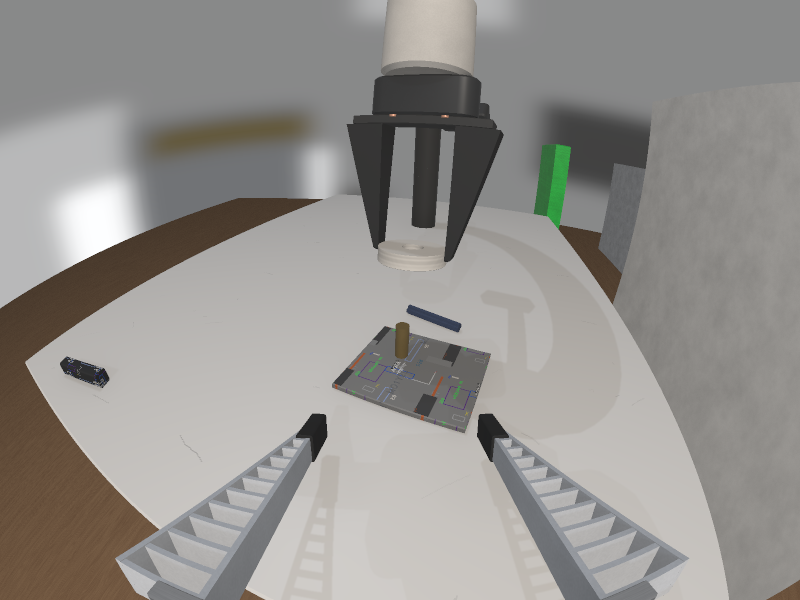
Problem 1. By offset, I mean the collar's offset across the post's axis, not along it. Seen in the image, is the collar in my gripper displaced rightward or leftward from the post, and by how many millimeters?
Rightward, 4.4 mm

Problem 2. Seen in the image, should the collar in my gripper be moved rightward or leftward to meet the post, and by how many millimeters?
Leftward, 4.4 mm

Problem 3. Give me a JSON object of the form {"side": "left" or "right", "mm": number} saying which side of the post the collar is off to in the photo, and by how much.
{"side": "right", "mm": 4.4}

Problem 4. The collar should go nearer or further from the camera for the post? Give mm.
Nearer, 10.9 mm.

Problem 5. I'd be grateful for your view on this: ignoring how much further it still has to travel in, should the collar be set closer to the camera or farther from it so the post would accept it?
closer

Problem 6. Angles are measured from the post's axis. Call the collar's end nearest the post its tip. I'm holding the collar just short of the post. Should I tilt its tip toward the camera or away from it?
Away from the camera.

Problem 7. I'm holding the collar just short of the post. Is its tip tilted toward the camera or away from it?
Toward the camera.

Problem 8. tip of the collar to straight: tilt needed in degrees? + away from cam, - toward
+5.2°
